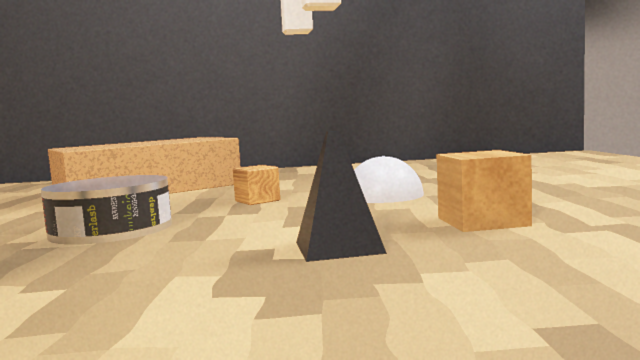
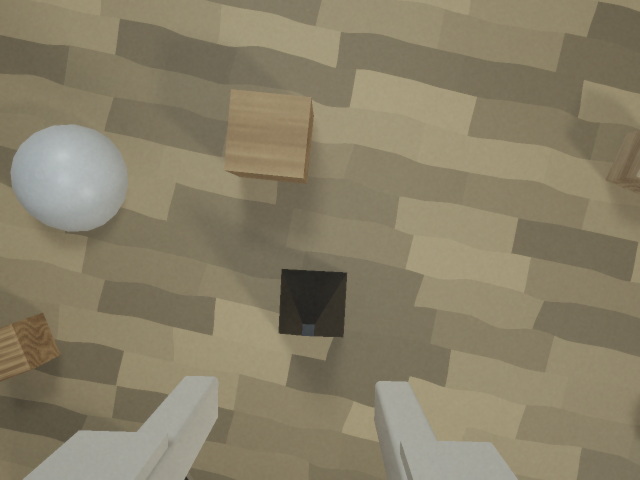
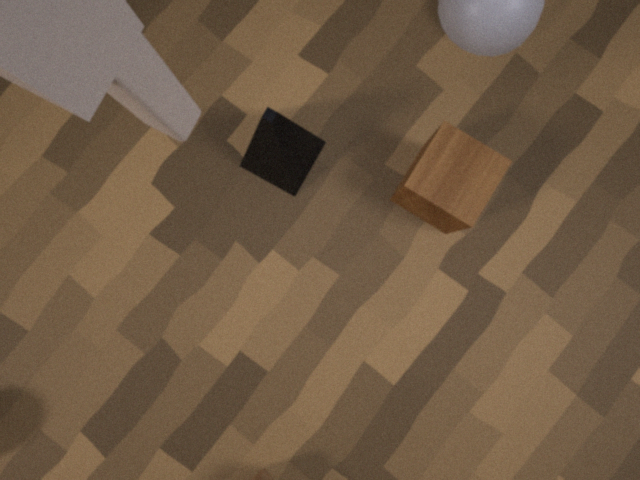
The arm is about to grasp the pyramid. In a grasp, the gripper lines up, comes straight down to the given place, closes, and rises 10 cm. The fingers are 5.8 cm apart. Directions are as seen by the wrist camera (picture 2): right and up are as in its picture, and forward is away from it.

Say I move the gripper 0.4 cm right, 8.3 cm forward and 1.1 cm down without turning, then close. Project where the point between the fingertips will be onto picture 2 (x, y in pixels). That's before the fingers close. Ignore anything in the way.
[312, 363]

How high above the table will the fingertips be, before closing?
4.3 cm

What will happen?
The fingers miss it, and close on air.

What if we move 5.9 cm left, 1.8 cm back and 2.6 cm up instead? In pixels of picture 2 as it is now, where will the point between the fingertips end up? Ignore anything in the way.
[114, 342]

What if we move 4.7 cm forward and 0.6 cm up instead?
[301, 349]

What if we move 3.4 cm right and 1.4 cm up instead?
[387, 360]

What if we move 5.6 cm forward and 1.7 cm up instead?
[302, 323]
